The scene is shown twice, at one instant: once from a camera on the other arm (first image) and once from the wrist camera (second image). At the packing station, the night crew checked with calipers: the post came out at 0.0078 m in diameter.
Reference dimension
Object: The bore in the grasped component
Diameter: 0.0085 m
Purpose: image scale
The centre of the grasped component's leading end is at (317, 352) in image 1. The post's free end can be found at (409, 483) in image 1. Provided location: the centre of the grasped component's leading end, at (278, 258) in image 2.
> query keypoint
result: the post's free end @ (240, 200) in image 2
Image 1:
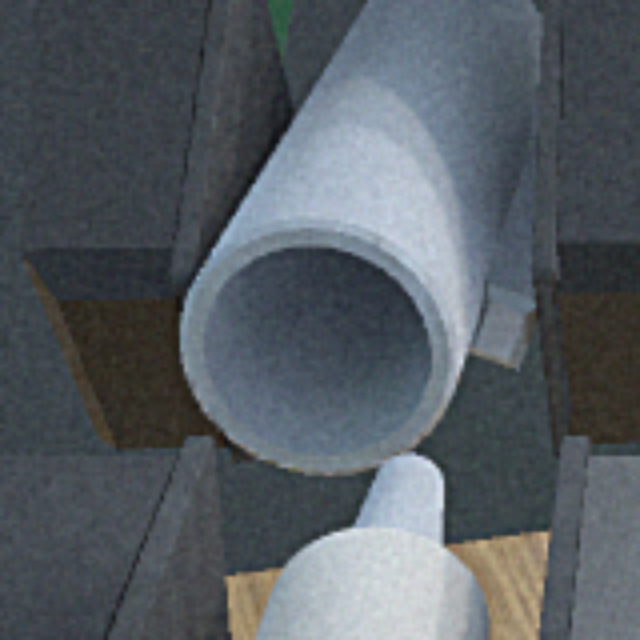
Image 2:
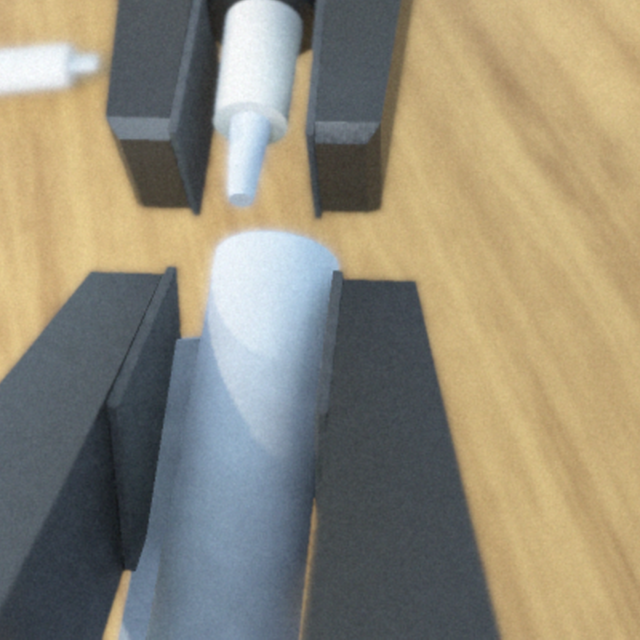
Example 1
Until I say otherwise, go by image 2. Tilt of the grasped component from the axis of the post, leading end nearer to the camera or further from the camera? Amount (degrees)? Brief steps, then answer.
If it were straight, the grasped component would be seen about 60° from end-on
It's seen about 64° from end-on
Its rear end leans 64 - 60 = 4° further from the camera, so its leading end points nearer to the camera
=> Nearer, 4 degrees
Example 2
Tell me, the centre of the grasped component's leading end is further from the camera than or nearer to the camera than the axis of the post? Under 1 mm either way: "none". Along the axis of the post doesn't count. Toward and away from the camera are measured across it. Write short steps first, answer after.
Image 2: leading end at (278, 258), post at (240, 200)
Image 1: leading end at (317, 352), post at (409, 483)
Let g be the gap along the axis, d the offset away from image 2's camera, and s the offset to the right in image 2
s ≈ 3.8 mm
In image 2 it looks 4.5 mm out along the axis: 0.84 g + 0.54 d - 0.01 s = 4.5
In image 1 it looks 4.0 mm out along the axis: 0.52 g - 0.79 d - 0.33 s = 4.0
Solving: g = 6.8 mm, d = -2.2 mm
=> Nearer
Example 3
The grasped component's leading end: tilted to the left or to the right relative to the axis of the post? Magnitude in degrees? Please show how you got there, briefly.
Leading end at (278, 258)
20 mm back along its center line: (243, 500)
If it were straight, that would be at (253, 497)
The difference has a component of 9.2 px to the left
At about 13.72 px/mm, that's 9.2 / 13.72 = 0.7 mm
Its rear end leans asin(0.7 / 20) = 2° that way, so its leading end points to the right
=> Right, 2 degrees
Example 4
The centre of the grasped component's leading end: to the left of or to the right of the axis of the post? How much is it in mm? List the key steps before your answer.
Leading end at (278, 258), post at (240, 200)
Gap along the axis ≈ 6.8 mm
Pushed straight on, it lands at (285, 191)
Its miss has a component of 43.0 px to the right
Scale that way ≈ 11.31 px/mm
Offset = 43.0 / 11.31 = 3.8 mm
=> Right, 3.8 mm
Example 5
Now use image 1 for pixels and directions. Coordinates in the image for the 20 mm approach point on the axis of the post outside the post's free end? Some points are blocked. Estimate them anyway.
(463, 240)
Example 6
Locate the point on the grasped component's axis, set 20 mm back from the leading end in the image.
(404, 166)
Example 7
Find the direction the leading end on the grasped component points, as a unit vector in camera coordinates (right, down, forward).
[-0.04, 0.33, -0.94]
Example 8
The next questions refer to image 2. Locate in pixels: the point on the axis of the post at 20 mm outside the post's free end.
(212, 414)
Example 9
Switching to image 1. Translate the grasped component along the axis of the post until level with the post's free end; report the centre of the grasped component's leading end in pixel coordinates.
(288, 443)
